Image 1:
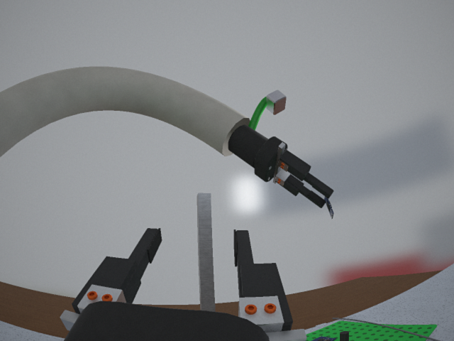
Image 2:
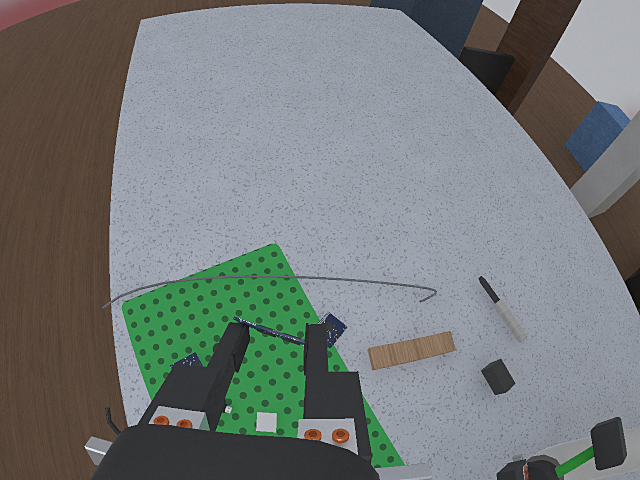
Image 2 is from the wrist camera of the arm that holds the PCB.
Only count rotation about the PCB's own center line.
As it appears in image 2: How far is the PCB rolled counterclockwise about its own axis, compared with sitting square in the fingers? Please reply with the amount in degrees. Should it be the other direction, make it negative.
-17
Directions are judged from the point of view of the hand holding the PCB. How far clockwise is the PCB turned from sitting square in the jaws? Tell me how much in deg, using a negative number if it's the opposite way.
17
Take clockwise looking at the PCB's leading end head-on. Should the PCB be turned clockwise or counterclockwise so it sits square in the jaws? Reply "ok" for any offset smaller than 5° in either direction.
Clockwise
